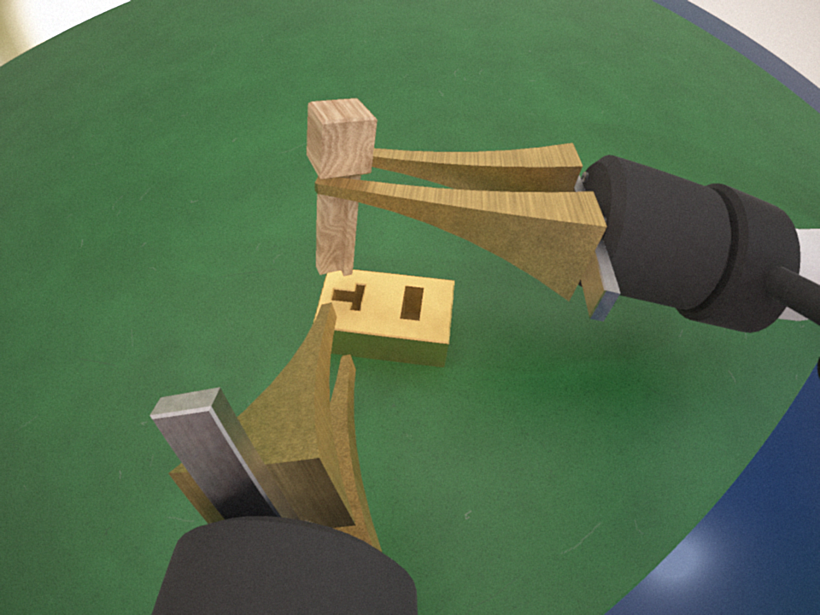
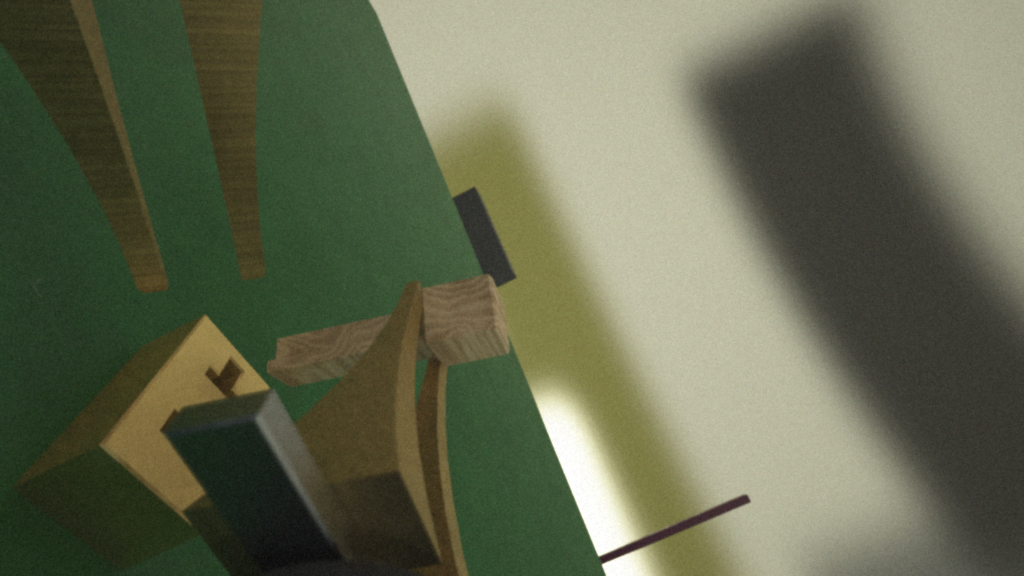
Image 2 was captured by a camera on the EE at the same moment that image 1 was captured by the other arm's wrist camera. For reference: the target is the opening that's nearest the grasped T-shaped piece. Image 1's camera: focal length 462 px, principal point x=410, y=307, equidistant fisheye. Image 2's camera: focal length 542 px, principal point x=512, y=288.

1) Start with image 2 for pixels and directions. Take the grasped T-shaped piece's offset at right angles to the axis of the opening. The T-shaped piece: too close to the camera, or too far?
Too far

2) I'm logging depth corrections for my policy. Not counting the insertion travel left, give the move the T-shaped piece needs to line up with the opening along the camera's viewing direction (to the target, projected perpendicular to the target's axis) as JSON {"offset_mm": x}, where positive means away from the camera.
{"offset_mm": -8.4}

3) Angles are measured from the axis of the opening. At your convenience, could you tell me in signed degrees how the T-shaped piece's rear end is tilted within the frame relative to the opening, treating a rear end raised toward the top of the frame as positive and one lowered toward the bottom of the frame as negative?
-13.5°

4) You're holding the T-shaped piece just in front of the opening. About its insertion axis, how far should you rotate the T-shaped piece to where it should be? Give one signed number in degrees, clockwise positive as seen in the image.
+31.2°

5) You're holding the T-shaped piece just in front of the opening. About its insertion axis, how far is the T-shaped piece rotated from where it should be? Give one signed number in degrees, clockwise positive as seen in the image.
-31.2°

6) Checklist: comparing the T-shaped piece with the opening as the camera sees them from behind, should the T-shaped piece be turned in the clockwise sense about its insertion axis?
Yes
